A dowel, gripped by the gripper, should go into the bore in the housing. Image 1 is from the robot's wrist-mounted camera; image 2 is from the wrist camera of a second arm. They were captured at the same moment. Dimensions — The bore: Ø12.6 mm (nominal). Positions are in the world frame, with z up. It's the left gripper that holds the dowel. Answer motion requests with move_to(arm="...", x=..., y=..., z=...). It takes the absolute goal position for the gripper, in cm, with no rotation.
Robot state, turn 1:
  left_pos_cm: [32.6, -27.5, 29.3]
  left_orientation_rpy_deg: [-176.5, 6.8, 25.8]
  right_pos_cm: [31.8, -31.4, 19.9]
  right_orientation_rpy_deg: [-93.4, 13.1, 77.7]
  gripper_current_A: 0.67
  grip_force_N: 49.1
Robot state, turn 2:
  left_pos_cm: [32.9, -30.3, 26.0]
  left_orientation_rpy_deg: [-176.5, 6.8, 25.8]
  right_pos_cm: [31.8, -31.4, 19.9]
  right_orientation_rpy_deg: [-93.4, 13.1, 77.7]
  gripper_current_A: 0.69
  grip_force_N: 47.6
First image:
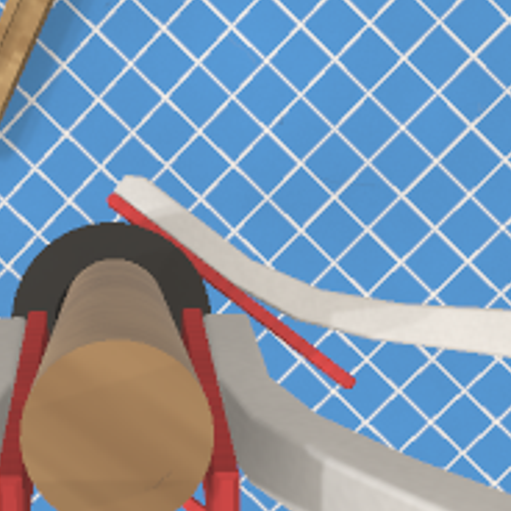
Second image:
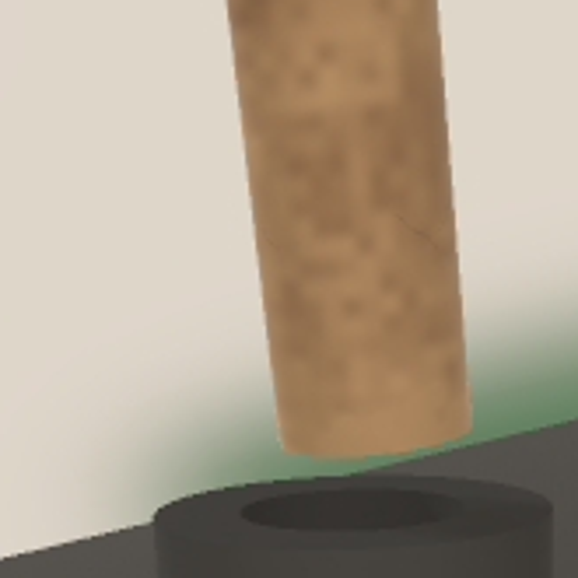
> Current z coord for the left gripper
26.0 cm
